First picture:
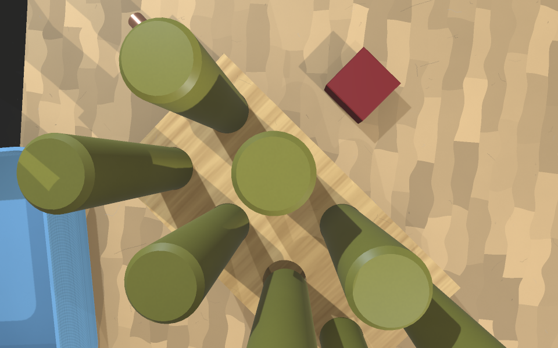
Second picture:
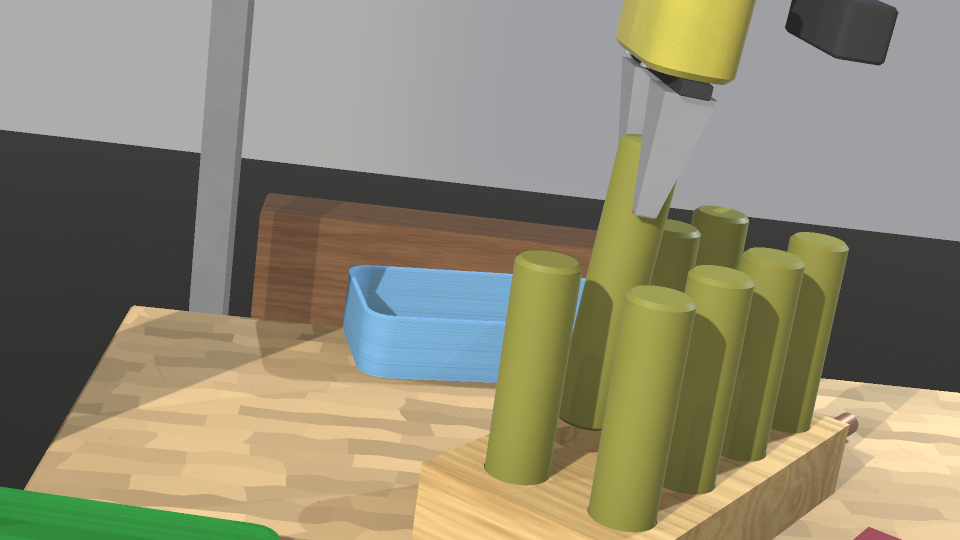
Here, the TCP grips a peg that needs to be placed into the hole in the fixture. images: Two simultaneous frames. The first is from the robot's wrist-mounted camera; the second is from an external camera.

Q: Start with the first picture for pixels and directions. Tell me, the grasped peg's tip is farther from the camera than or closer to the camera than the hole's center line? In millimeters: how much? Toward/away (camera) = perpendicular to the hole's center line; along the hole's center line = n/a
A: 1.2 mm farther
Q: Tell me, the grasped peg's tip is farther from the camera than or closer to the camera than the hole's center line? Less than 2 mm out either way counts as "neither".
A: neither
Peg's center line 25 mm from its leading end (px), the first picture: (284, 307)
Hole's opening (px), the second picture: (581, 438)
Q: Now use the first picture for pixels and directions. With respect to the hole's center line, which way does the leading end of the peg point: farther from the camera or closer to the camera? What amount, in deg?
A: 4.3 degrees farther
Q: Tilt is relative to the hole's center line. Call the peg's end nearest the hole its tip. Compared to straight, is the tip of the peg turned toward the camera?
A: No
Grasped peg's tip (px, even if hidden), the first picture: (285, 290)
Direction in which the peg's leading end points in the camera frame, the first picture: [0.04, 0.04, 1.00]
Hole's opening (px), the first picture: (284, 281)
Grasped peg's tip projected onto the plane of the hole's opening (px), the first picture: (285, 283)
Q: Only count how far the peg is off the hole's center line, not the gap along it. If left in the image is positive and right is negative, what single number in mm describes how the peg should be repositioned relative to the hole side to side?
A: +1.0 mm
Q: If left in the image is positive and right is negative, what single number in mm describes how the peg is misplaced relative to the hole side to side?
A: -1.0 mm
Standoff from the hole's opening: 9.9 mm
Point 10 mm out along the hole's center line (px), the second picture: (585, 418)
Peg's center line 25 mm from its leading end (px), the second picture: (596, 367)
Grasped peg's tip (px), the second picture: (583, 419)
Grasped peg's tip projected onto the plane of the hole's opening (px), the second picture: (579, 439)
